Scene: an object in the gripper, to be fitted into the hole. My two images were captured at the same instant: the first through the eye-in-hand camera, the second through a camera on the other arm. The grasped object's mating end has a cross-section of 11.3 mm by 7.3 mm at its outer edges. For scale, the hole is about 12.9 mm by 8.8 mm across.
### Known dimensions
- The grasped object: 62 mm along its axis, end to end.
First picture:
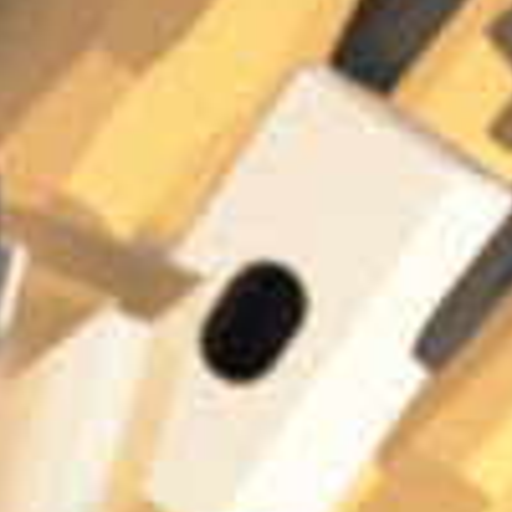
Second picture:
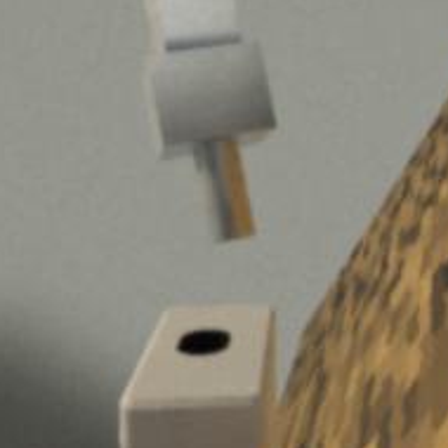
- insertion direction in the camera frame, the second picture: [-0.01, 0.99, 0.13]

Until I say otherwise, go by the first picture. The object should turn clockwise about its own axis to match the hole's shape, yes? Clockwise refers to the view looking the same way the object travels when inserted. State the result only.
yes

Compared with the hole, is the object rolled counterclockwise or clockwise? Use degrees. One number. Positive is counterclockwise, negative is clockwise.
14
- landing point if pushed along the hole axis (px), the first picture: (204, 305)
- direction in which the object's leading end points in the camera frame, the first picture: [0.32, -0.32, 0.89]

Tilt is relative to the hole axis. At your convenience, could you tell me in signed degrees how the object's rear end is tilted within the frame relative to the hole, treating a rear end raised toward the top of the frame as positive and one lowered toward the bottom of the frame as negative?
-17°
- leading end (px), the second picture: (233, 239)

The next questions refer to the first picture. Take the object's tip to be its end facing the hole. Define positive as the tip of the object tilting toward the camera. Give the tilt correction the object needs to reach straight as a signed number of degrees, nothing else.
4
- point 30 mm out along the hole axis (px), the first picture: (138, 307)
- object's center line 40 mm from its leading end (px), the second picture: (189, 13)
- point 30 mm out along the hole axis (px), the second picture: (201, 167)
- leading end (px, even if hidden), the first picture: (139, 296)
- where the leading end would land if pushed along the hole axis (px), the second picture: (234, 338)
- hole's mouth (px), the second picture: (204, 341)

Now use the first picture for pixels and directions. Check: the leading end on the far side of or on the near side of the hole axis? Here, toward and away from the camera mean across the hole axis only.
far side

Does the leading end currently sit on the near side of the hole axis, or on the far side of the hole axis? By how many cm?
far side, 0.51 cm
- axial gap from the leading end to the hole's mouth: 1.73 cm

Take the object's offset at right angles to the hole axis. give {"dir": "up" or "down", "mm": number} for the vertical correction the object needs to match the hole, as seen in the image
{"dir": "down", "mm": 0.9}
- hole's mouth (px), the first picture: (252, 322)
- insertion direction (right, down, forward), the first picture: [0.36, -0.01, 0.93]
